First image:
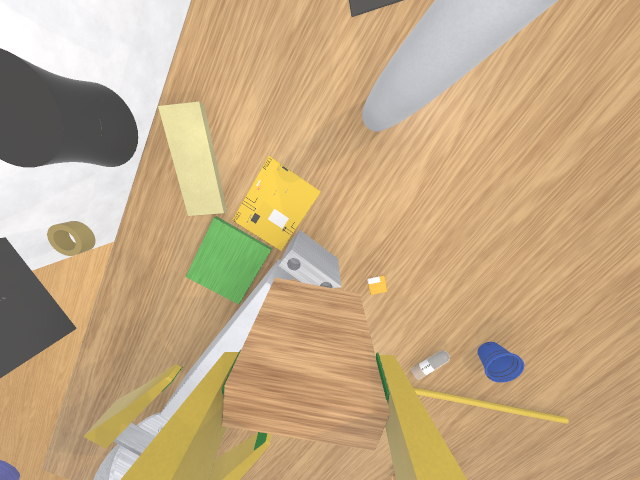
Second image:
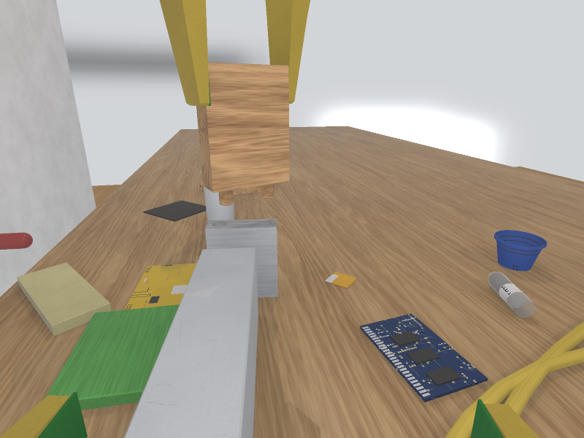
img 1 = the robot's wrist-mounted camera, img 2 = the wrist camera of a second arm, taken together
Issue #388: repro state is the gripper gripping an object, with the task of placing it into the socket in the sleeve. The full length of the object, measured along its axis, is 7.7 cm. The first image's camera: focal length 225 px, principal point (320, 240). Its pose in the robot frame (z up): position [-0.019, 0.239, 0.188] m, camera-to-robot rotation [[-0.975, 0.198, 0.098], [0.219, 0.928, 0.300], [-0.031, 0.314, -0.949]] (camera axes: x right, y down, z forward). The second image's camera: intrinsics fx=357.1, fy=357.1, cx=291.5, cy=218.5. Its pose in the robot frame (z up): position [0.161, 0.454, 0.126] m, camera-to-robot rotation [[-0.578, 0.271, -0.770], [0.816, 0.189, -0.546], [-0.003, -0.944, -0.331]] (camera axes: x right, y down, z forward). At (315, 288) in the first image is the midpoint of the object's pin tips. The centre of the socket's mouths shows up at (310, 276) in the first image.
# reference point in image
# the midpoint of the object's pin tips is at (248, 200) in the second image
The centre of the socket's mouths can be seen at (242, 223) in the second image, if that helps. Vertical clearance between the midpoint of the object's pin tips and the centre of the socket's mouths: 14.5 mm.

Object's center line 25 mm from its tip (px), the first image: (313, 313)
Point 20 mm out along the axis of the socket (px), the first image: (307, 291)
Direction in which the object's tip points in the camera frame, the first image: [0.03, -0.31, 0.95]
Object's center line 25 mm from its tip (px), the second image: (246, 160)
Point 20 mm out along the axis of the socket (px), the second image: (240, 192)
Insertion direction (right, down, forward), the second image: [0.00, 0.94, 0.33]
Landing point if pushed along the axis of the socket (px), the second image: (249, 222)
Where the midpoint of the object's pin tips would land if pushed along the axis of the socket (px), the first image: (316, 277)
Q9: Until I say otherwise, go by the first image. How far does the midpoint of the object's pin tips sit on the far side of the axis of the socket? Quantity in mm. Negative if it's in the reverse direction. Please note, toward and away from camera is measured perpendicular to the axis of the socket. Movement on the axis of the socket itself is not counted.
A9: 0.7
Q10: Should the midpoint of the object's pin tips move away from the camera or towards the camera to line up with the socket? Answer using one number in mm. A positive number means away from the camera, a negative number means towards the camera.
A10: -0.7
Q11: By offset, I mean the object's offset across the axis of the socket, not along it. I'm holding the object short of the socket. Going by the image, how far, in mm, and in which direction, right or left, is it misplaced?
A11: 4.7 mm, right
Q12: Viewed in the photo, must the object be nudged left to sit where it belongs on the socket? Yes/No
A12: Yes
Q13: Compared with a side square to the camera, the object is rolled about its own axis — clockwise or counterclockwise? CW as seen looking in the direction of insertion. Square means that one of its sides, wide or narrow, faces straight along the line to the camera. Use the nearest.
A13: Clockwise
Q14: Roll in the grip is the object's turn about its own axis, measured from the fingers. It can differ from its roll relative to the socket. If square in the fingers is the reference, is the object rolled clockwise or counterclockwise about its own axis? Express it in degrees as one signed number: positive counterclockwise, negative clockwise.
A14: -11
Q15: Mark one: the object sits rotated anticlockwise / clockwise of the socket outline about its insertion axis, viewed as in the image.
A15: anticlockwise
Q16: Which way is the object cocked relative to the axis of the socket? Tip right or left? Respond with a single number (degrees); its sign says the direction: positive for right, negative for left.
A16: 0
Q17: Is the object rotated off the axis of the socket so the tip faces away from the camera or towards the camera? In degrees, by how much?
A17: 0 deg
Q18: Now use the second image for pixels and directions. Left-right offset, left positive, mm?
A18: -4.5 mm
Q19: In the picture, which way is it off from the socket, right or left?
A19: right
